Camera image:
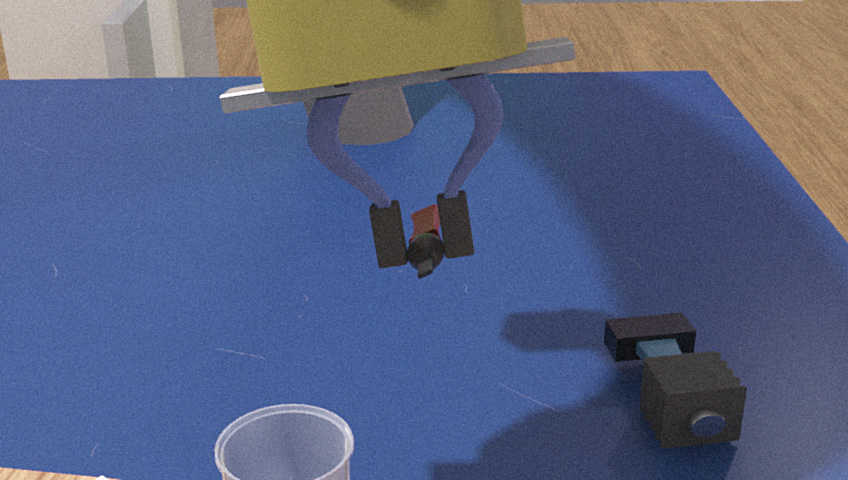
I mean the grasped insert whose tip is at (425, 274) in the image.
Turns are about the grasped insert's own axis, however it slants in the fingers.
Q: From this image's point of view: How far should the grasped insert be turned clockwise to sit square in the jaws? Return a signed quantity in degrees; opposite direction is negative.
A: 16
